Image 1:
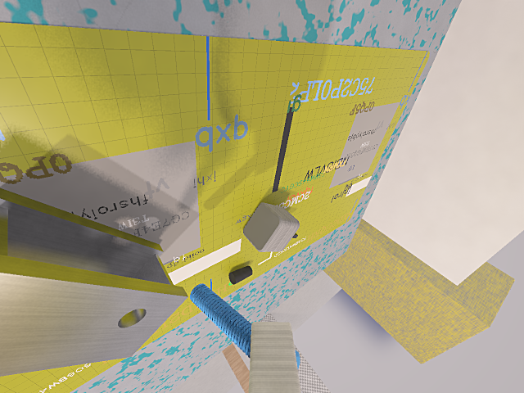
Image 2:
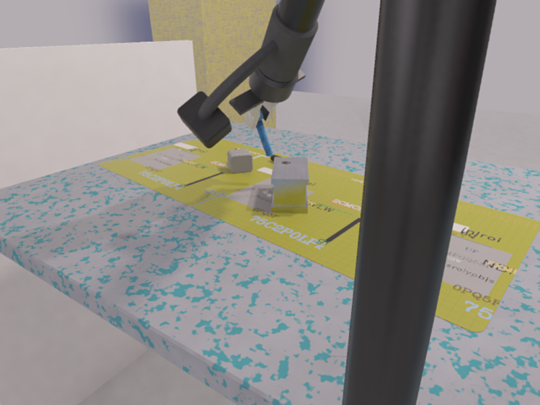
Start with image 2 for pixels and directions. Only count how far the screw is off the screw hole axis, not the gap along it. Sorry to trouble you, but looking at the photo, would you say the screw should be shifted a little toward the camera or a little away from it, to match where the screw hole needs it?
toward
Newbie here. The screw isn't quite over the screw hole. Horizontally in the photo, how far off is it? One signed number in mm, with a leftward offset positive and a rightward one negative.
+23.8 mm
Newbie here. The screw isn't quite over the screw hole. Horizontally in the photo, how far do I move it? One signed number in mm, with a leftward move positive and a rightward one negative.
-23.8 mm
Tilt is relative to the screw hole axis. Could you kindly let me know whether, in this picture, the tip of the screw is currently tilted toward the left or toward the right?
The tip is tilted toward the right.
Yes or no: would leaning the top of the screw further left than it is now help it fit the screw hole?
no
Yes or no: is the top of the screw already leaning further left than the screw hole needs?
yes
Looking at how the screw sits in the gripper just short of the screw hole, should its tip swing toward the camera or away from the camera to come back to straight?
Its tip should swing 7° toward the camera.
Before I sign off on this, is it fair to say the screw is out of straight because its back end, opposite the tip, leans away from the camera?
No
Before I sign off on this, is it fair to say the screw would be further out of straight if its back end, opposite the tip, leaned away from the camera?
No
